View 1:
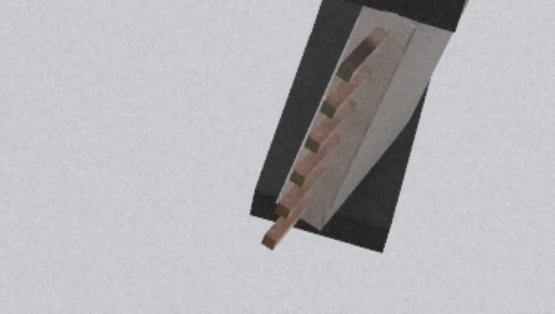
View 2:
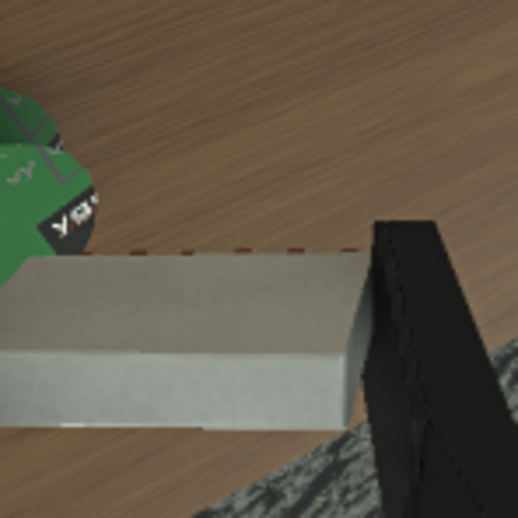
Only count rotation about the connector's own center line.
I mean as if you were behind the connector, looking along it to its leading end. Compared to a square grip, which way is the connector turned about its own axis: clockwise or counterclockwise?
Counterclockwise
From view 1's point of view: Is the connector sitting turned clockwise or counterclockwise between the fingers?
Clockwise
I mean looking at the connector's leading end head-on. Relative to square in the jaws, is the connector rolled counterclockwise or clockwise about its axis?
Clockwise
